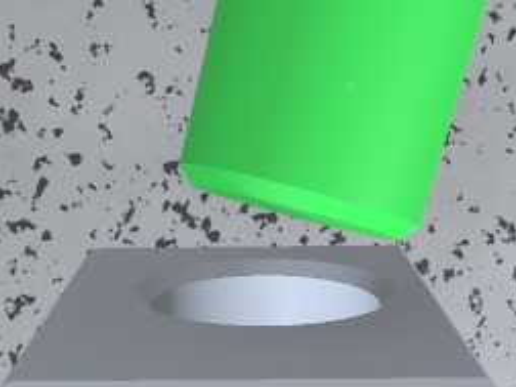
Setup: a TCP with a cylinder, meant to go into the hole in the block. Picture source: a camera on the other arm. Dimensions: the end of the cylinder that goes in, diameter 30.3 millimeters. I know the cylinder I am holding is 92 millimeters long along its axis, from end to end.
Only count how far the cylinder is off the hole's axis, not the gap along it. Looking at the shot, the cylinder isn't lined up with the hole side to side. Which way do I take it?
Left
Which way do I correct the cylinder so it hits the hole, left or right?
left
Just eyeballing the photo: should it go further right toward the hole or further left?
It should go further left.
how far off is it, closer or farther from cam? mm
closer, 6.1 mm
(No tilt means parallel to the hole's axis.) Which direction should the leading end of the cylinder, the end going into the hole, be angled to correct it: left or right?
right
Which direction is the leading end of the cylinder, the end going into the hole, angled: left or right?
left
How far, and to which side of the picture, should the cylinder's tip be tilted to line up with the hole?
14.5° to the right
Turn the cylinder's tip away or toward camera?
away
